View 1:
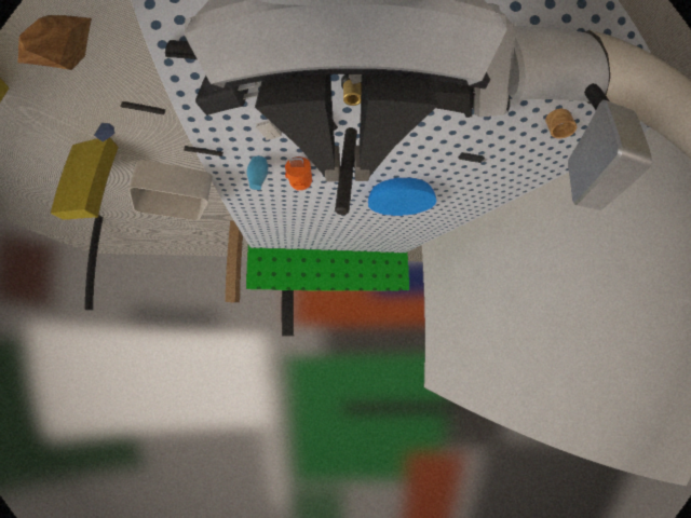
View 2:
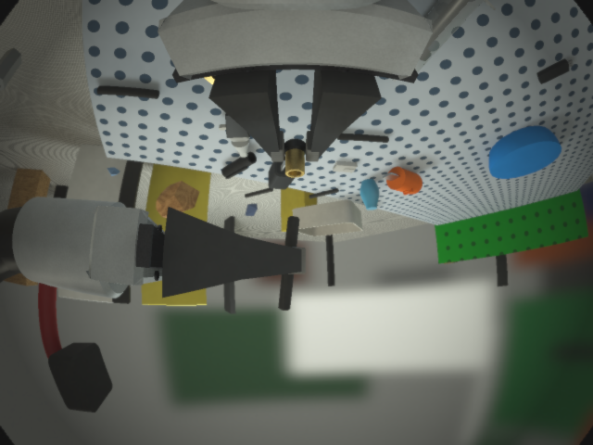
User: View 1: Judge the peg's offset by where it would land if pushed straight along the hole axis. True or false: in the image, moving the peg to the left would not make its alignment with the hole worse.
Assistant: False
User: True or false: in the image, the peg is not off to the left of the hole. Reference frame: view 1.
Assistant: False
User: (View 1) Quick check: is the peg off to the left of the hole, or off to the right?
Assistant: It's off to the left.
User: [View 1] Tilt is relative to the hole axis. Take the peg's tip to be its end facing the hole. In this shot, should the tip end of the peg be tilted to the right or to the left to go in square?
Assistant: It should be tilted to the left.
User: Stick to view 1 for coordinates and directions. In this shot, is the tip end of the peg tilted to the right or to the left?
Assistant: It's tilted to the right.
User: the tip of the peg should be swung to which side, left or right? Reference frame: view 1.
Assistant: left
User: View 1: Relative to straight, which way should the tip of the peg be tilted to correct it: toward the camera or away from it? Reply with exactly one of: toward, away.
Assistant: toward
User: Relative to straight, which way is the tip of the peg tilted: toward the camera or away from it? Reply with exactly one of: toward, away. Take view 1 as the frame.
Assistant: away
